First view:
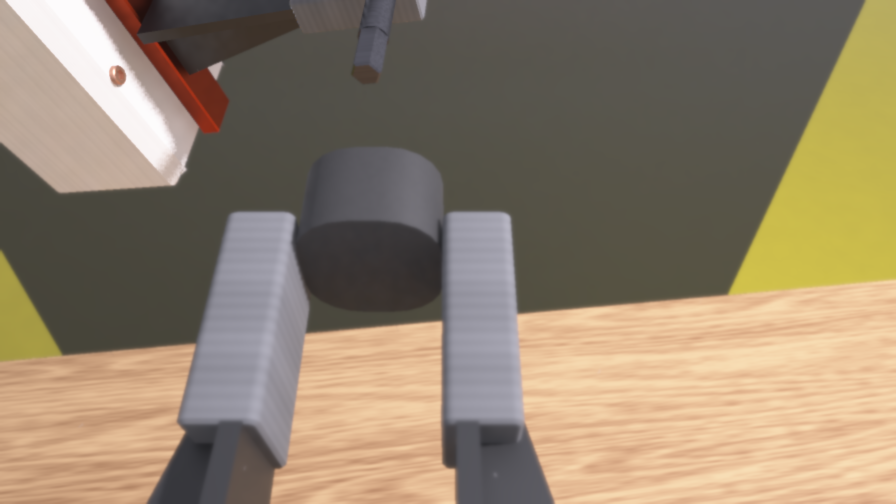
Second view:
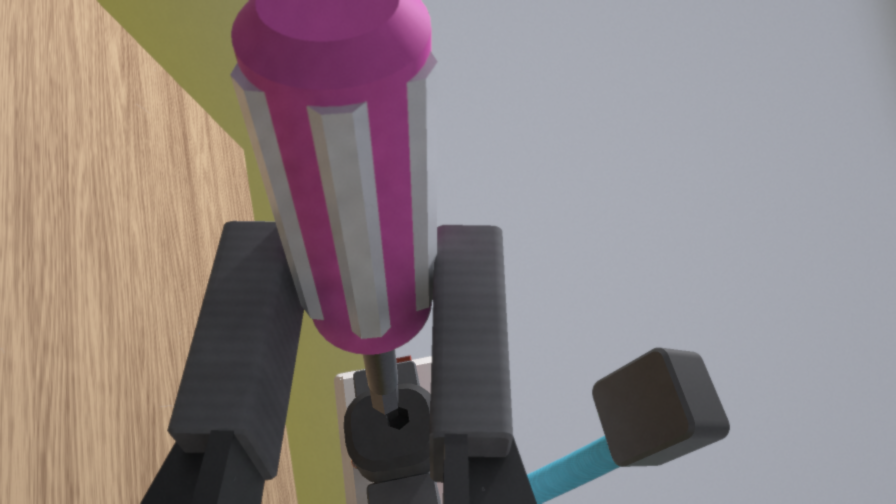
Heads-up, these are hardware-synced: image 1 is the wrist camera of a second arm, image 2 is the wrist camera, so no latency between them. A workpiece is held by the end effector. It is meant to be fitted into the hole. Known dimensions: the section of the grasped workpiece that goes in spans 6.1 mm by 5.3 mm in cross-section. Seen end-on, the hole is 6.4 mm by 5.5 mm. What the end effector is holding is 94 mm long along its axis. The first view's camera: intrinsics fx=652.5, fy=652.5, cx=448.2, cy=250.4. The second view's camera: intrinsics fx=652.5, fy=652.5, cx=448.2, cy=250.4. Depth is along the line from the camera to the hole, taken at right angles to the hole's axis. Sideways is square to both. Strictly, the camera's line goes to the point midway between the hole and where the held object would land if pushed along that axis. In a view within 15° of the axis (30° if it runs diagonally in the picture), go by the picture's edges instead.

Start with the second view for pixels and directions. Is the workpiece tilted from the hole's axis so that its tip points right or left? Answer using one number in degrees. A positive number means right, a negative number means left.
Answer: -5
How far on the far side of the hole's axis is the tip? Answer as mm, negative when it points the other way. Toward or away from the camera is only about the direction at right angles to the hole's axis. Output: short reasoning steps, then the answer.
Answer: The second view: tip at (386, 401), hole at (397, 417)
The first view: tip at (365, 74), hole at (384, 182)
Let g be the gap along the axis, d the offset away from the second view's camera, and s the offset to the right in the second view
s ≈ -1.4 mm
In the second view it looks 4.0 mm out along the axis: 0.32 g + 0.95 d + 0.01 s = 4.0
In the first view it looks 19.8 mm out along the axis: 0.75 g - 0.03 d + 0.66 s = 19.8
Solving: g = 27.4 mm, d = -5.0 mm
Final answer: -5.0
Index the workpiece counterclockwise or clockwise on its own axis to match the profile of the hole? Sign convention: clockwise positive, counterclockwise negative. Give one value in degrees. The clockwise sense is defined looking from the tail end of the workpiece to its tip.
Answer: -11
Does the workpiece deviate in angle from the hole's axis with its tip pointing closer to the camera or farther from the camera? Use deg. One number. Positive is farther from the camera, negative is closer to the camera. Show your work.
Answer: If it were straight, the workpiece would be seen about 20° from end-on
It's seen about 24° from end-on
Its tail end leans 24 - 20 = 4° farther from the camera, so its tip points closer to the camera
Final answer: -4
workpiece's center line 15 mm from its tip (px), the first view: (376, 21)
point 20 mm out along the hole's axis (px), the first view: (390, 99)
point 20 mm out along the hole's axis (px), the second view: (388, 390)
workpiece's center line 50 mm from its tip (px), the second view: (366, 264)
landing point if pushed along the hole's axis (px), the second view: (398, 438)
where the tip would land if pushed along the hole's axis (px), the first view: (353, 184)
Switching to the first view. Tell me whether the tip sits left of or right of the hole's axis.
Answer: left
